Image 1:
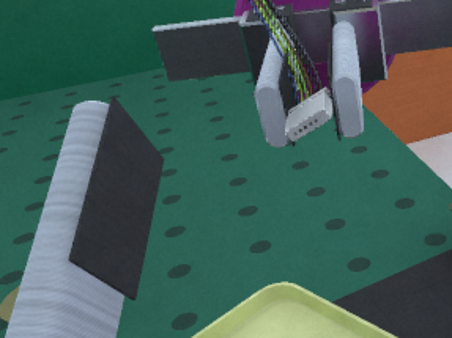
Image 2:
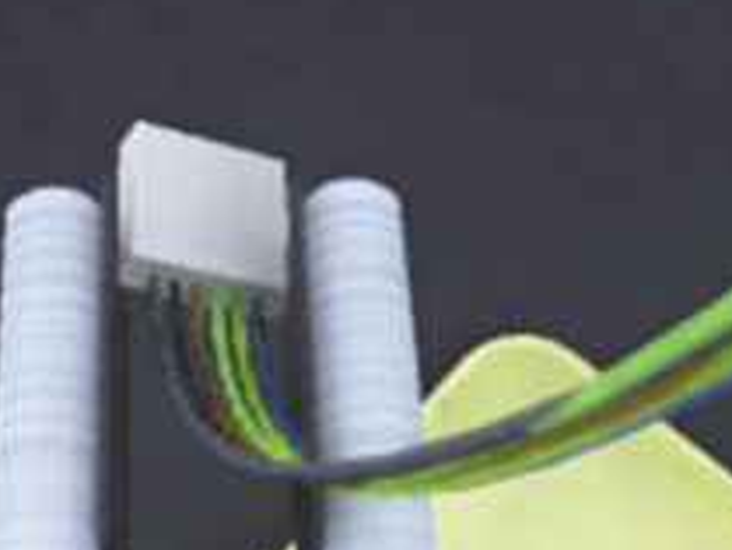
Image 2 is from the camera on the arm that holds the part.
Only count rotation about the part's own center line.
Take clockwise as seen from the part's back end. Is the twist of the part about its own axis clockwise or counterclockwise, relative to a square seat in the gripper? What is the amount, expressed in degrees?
Clockwise, 27 deg

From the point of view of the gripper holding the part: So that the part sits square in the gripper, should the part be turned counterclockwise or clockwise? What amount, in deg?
Counterclockwise, 27 deg
